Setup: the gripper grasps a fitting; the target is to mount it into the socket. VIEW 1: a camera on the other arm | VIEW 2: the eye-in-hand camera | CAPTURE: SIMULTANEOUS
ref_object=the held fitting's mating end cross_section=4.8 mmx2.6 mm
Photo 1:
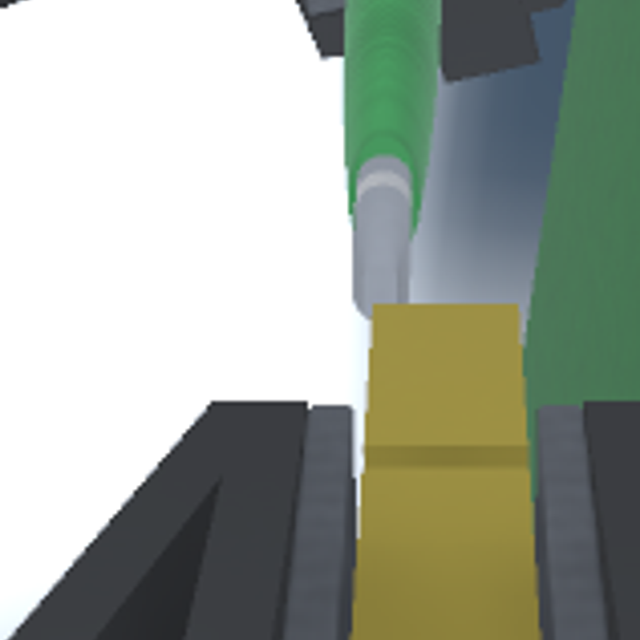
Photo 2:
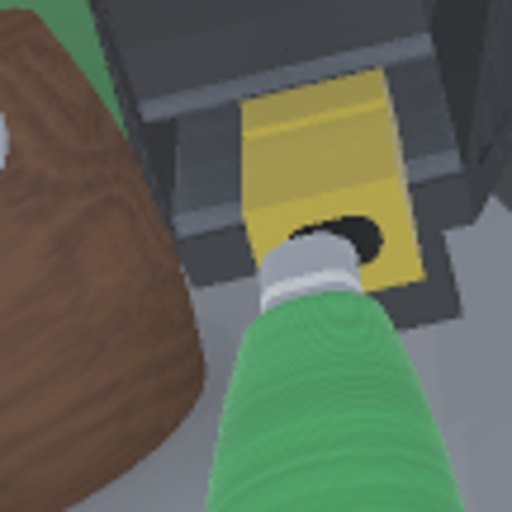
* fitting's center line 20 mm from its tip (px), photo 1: [388, 106]
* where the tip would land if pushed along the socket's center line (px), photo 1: [375, 372]
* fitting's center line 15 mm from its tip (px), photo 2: [319, 387]
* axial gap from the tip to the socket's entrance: 6 mm

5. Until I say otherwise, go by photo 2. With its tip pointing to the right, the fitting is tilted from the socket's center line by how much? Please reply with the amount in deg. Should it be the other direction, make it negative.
0
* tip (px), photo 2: [306, 250]
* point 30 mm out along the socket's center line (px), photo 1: [445, 91]

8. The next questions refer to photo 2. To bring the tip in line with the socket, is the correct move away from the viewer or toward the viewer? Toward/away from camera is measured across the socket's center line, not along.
away
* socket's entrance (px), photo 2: [333, 246]
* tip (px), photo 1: [379, 294]
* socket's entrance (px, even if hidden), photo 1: [445, 391]
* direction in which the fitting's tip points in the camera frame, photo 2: [-0.03, -0.34, 0.94]
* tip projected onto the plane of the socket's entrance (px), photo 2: [303, 199]
